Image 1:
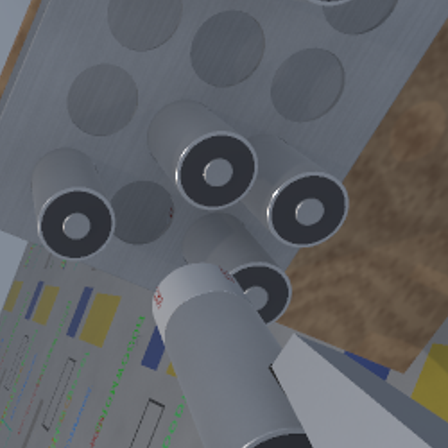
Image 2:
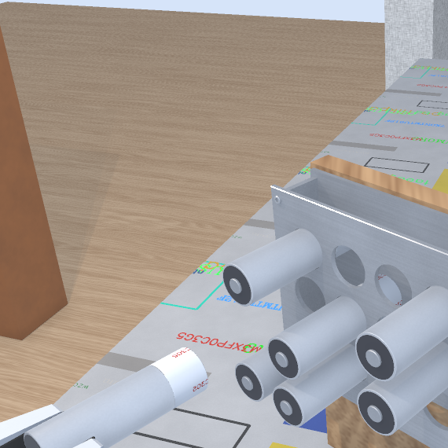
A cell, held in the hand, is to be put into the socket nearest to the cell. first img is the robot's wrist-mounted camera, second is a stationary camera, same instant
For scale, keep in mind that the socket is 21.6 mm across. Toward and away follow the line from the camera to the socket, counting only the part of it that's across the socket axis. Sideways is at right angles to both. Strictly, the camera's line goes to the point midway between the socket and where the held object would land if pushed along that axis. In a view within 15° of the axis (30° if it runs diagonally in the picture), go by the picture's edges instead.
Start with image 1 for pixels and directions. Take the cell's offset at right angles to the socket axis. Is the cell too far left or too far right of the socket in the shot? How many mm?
Right, 1.7 mm
